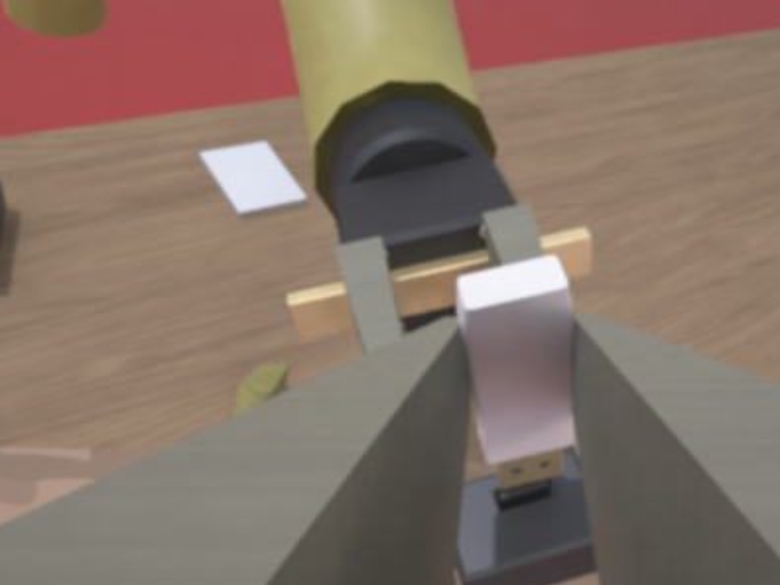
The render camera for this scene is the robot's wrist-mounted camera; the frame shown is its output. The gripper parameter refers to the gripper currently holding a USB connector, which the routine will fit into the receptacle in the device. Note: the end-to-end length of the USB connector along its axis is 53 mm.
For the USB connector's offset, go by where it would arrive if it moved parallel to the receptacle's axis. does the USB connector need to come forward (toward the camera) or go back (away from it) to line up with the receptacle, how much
forward, 1.5 mm

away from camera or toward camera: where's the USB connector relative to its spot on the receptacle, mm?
away from camera, 1.5 mm

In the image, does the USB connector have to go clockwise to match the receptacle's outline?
No.

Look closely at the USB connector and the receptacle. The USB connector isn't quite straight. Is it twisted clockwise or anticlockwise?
clockwise

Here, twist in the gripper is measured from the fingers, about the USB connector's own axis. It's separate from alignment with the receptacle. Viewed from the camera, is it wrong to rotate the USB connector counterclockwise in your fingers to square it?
Yes

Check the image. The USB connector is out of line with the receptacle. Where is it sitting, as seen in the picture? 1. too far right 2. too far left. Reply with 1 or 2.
1

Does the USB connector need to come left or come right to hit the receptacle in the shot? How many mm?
Left, 0.7 mm

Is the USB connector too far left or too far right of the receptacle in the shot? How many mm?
Right, 0.7 mm

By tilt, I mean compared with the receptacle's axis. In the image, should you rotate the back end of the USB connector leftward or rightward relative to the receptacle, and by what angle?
Rightward, 2°

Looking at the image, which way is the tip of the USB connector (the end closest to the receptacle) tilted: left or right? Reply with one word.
right

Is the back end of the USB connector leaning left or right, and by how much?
Left, 2°
